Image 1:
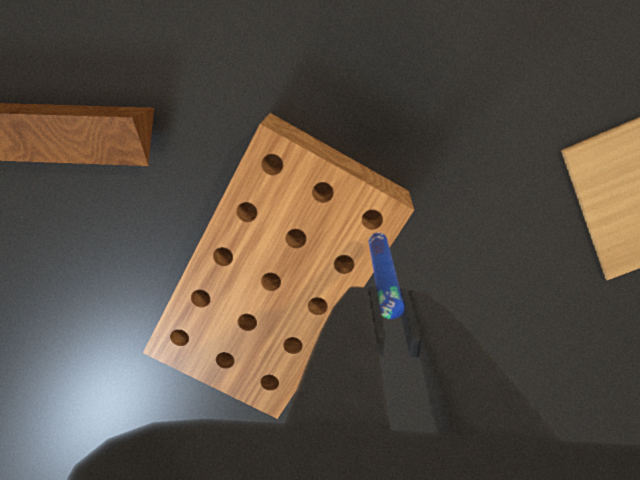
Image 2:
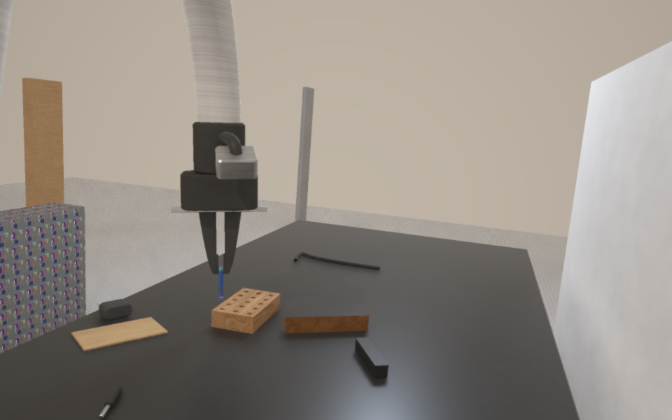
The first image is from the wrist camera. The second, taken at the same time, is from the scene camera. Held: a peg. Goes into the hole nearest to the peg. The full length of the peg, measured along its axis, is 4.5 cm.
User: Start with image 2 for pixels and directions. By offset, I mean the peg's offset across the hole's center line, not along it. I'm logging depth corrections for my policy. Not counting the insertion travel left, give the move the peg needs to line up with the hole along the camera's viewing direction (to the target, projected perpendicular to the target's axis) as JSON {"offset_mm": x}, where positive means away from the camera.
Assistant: {"offset_mm": -3.1}
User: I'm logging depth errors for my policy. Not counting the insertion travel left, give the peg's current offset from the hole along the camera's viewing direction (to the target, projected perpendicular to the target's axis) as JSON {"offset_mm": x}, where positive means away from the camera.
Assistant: {"offset_mm": 3.1}
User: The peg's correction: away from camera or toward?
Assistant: Toward the camera.
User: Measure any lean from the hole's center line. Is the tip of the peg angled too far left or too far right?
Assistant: Too far right
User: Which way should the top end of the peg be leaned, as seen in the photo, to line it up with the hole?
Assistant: Right
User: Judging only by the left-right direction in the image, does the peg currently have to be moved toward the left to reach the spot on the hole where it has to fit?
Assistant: No
